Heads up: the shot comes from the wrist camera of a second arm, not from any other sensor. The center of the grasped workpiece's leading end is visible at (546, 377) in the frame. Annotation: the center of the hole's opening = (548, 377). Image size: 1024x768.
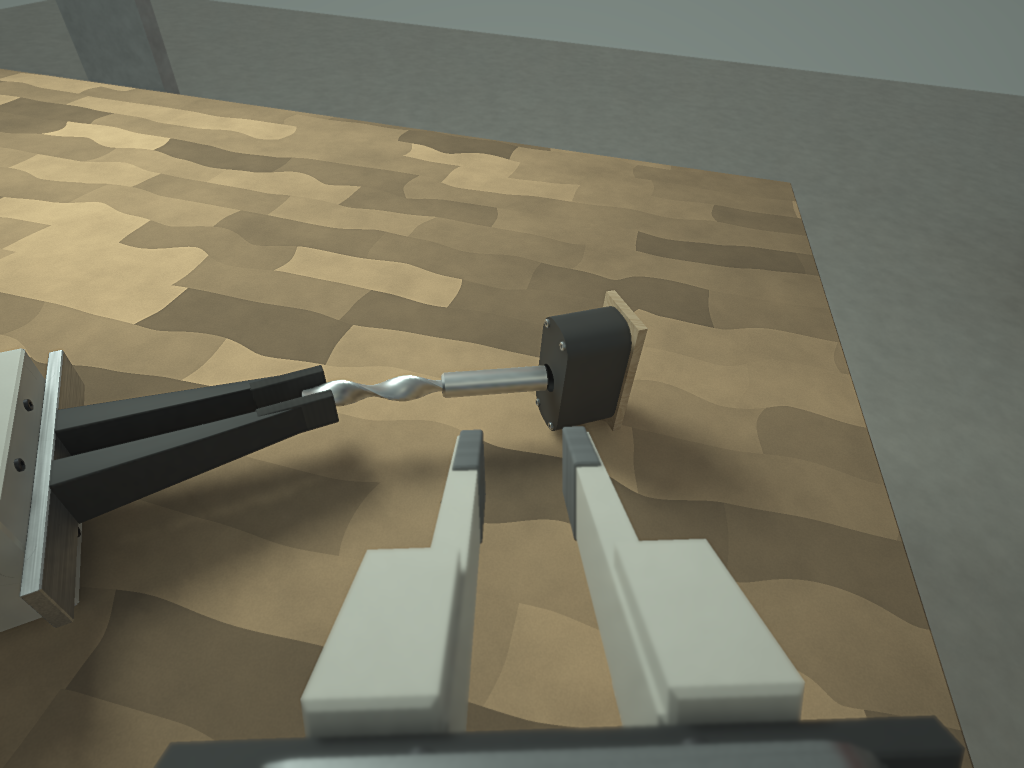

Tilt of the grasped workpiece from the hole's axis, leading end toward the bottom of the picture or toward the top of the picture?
down
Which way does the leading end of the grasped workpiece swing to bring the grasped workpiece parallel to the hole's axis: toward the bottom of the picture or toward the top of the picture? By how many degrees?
7° up
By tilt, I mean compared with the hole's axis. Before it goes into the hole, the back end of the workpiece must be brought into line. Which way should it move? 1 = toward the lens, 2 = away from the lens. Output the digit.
1
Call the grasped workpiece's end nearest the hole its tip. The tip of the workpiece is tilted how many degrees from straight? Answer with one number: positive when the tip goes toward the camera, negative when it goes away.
+7°
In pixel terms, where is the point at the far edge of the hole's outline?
(543, 379)
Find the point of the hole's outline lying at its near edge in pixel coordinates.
(553, 376)
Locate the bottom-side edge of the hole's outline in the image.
(551, 392)
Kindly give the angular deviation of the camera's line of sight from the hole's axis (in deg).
70
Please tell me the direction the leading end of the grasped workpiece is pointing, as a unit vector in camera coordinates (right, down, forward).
[0.98, -0.08, 0.16]
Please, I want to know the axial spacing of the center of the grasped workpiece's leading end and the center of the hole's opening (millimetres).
1
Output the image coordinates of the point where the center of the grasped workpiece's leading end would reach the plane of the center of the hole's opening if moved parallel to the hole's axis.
(548, 377)
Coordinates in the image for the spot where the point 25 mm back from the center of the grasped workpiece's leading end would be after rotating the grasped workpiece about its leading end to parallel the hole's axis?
(501, 387)
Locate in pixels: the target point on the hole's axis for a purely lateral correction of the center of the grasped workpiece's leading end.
(546, 378)
